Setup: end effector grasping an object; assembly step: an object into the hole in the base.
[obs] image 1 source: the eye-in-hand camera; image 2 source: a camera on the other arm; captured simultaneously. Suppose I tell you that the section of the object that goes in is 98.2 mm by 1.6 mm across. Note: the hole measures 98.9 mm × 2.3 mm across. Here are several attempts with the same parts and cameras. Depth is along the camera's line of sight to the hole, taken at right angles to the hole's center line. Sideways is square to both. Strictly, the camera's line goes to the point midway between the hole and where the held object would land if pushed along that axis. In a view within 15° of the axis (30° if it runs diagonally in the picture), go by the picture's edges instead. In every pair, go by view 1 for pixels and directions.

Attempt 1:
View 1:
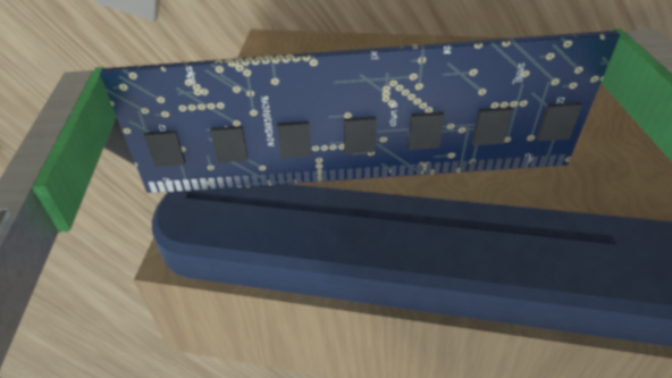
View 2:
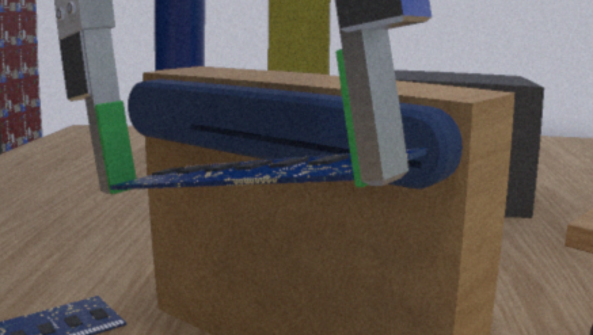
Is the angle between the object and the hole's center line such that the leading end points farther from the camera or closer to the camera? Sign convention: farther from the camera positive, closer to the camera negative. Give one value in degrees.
0

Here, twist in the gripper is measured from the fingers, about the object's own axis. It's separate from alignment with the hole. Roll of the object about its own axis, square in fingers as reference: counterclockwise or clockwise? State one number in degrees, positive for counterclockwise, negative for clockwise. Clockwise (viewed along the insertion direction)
0

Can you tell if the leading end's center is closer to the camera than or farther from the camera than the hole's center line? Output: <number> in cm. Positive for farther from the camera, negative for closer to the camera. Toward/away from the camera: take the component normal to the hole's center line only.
0.37

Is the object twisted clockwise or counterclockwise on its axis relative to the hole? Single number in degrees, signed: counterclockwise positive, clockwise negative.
12
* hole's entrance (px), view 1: [382, 215]

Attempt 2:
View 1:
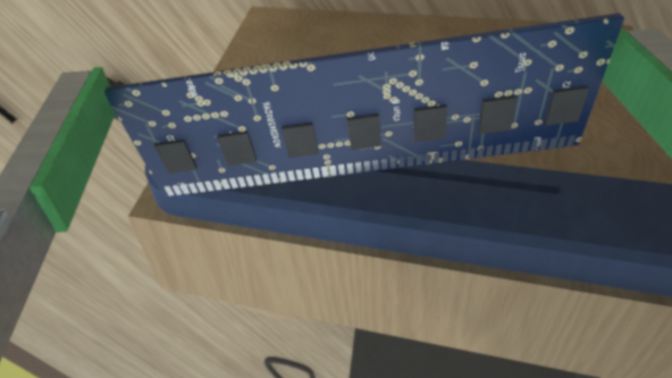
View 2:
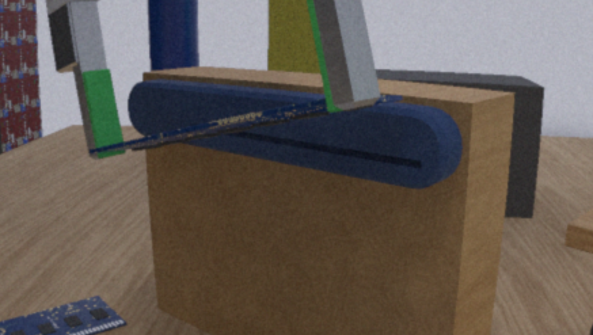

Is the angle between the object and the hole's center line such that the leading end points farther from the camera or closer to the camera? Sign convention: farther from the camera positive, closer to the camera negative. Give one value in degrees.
4

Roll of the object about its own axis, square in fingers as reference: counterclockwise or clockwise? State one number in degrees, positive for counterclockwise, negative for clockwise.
0

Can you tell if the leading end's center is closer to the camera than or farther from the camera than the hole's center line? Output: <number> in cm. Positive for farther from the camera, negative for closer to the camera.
-0.75

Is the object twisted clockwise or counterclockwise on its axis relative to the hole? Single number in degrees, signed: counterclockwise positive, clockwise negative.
14
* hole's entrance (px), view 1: [351, 164]

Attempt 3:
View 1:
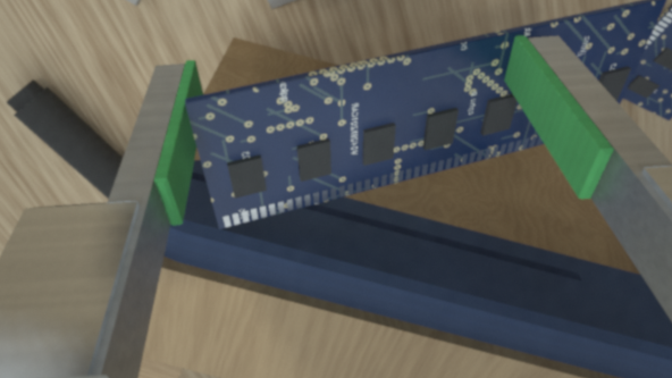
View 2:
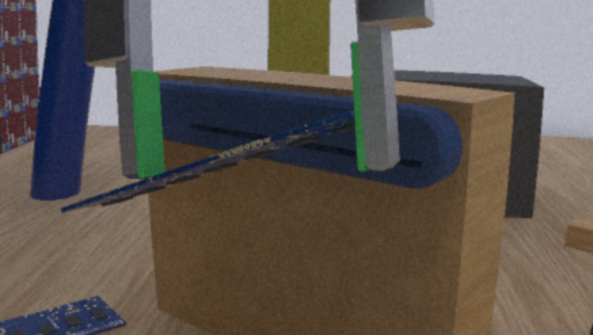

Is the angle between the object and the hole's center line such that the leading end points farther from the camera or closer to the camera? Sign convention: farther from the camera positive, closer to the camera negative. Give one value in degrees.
14

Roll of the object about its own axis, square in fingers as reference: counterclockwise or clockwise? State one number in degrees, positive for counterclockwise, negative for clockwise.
13

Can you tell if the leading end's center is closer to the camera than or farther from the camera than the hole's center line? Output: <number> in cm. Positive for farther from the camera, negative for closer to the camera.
0.49

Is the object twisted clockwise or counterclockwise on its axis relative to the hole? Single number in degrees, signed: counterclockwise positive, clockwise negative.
22
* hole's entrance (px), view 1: [385, 226]

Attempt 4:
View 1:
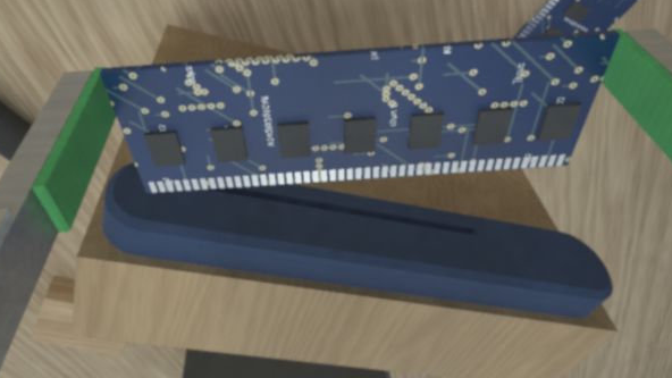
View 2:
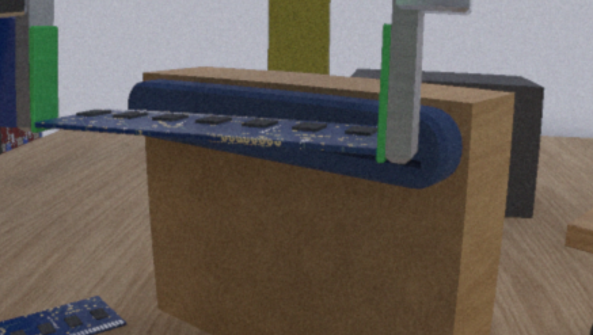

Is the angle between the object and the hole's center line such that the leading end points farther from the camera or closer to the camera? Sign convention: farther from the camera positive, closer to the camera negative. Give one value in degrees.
11

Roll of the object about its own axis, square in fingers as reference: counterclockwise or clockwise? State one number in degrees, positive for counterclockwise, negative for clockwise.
0

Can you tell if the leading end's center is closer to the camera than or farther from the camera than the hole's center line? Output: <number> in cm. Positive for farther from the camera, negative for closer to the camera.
-0.99

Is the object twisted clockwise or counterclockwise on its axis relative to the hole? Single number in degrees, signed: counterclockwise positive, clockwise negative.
0
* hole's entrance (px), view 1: [319, 205]

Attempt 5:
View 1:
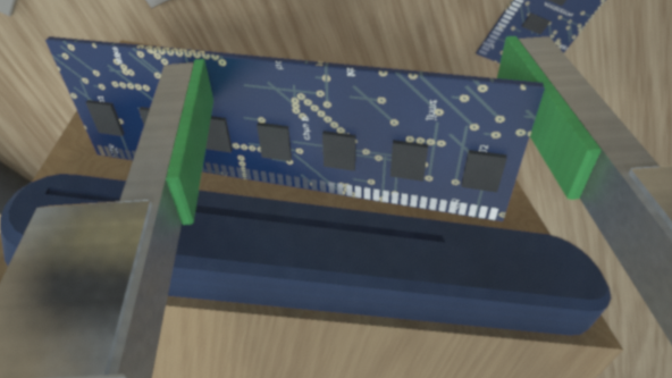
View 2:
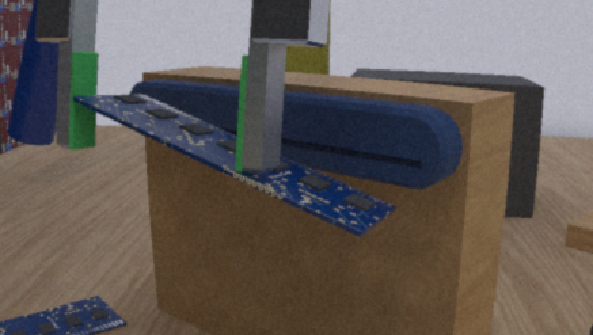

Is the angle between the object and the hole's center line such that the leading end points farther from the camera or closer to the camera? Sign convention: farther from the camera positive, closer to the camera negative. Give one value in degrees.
9

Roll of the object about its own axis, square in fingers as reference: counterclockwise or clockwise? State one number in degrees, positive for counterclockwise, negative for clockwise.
-16

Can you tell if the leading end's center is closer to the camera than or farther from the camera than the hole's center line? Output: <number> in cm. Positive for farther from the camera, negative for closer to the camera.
0.07

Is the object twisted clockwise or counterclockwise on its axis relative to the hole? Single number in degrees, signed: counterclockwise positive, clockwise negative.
-16
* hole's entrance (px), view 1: [255, 215]

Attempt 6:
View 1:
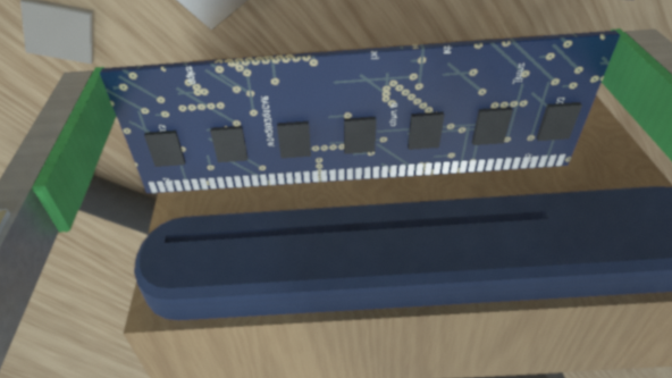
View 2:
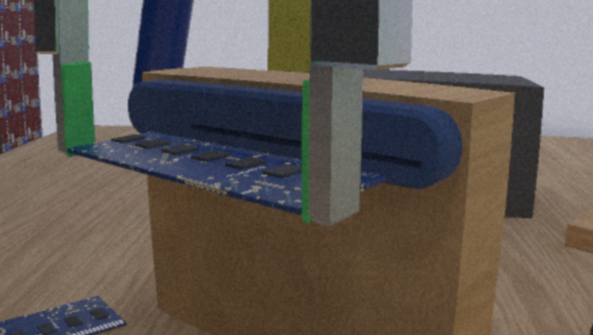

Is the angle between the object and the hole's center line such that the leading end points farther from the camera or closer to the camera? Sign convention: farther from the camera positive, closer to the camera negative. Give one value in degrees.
0

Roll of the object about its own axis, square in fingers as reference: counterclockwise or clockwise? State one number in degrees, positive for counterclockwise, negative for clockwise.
0

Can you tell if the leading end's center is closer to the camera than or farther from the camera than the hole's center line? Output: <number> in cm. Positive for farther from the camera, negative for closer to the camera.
0.00

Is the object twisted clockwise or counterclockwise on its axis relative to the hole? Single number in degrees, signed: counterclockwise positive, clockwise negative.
0
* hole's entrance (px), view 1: [353, 227]
